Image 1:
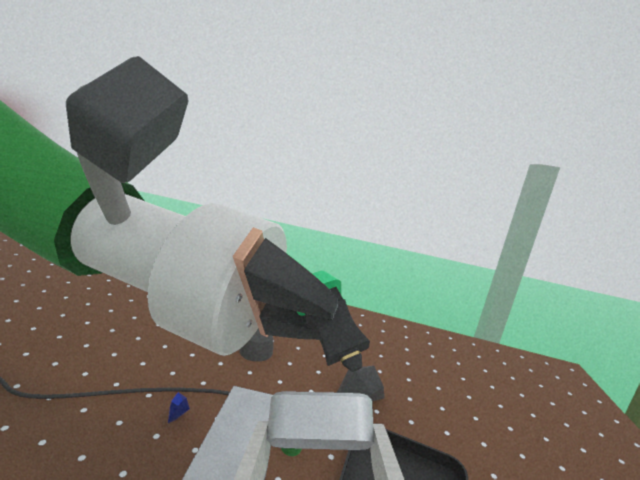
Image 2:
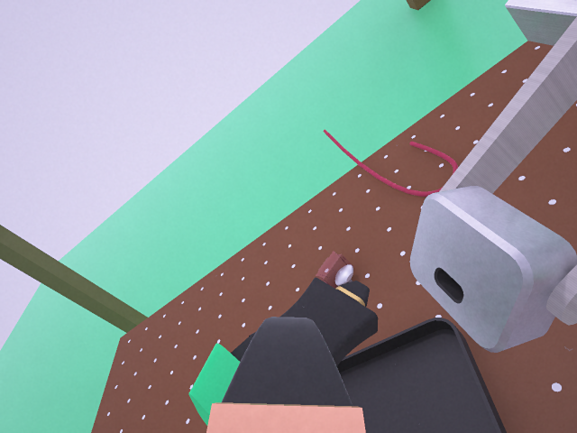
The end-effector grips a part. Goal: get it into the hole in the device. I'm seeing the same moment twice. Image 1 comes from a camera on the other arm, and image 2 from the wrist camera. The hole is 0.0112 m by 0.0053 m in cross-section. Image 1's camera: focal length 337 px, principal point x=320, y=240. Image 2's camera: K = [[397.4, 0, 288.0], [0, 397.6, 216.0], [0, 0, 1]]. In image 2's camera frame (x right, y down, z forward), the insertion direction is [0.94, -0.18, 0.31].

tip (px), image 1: x=357, y=369
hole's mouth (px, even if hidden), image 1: x=323, y=404
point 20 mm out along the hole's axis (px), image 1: x=324, y=358
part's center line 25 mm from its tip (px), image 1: x=335, y=328
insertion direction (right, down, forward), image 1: [-0.02, 0.80, -0.60]
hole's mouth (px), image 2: x=448, y=285
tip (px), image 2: x=362, y=286
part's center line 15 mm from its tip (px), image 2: x=332, y=315
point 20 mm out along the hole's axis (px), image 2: x=389, y=301
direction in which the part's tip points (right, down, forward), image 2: [0.69, -0.50, 0.52]
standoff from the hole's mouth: 18 mm
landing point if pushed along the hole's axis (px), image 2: x=409, y=273
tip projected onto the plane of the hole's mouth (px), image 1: x=358, y=409

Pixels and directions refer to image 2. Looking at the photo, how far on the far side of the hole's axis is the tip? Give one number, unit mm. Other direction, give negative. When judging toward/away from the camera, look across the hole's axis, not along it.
18

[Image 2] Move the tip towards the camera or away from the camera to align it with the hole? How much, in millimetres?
towards, 18 mm

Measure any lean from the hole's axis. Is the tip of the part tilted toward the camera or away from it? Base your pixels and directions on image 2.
away

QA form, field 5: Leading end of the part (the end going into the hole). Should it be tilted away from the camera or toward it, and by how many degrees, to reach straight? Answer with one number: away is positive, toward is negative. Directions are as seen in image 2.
-10.1°

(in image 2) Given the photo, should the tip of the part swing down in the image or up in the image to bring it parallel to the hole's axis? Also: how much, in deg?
down, 24.5°

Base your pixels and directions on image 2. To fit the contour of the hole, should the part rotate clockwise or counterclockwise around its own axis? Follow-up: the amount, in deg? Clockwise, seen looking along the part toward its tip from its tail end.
0.0°

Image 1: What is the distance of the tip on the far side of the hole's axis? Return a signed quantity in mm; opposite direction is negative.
10

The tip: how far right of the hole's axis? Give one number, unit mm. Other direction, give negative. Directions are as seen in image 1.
16
